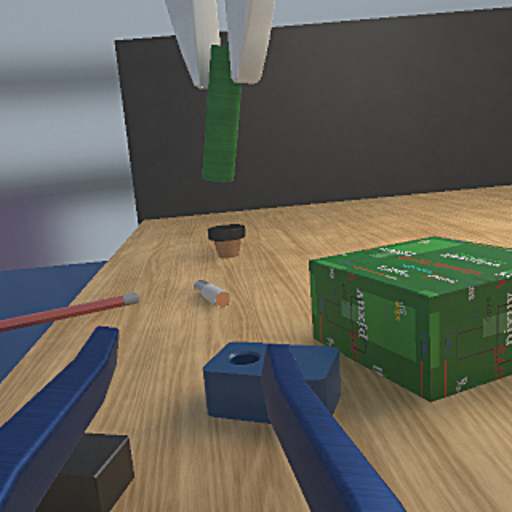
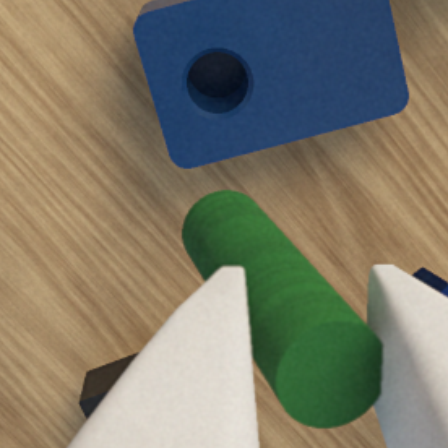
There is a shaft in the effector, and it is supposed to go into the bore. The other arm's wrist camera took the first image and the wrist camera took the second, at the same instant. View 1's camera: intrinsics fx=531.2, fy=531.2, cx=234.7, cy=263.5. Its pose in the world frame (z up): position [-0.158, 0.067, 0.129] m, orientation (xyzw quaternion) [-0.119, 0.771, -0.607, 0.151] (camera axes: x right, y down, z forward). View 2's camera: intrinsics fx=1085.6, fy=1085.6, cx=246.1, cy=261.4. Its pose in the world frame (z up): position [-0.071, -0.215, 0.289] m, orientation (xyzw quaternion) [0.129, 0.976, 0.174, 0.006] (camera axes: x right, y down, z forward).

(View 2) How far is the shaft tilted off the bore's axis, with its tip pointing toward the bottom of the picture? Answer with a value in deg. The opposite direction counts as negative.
0
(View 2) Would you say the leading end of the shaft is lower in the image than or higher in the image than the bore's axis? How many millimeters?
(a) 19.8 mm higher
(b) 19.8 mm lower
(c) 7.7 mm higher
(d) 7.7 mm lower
d
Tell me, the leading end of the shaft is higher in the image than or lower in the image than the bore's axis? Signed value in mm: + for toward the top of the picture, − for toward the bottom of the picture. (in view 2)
-7.7
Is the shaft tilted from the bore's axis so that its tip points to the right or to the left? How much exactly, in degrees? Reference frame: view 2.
left, 13°
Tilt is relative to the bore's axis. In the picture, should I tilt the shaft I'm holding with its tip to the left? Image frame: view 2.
No
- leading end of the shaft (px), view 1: (217, 178)
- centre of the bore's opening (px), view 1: (244, 357)
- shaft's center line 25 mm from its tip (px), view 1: (222, 122)
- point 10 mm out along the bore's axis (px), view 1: (242, 339)
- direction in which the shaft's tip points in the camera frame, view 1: [-0.09, 0.93, 0.35]
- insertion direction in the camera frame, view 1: [0.09, 0.97, 0.22]
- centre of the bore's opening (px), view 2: (217, 84)
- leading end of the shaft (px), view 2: (223, 231)
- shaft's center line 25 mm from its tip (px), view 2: (263, 283)
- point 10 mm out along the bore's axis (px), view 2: (217, 92)
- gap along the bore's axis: 91.2 mm
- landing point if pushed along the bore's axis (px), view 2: (218, 115)
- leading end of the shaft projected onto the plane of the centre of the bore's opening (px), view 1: (235, 363)
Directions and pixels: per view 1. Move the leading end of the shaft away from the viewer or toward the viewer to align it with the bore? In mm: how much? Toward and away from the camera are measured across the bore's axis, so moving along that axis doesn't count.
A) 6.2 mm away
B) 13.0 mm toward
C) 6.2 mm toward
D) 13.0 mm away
A
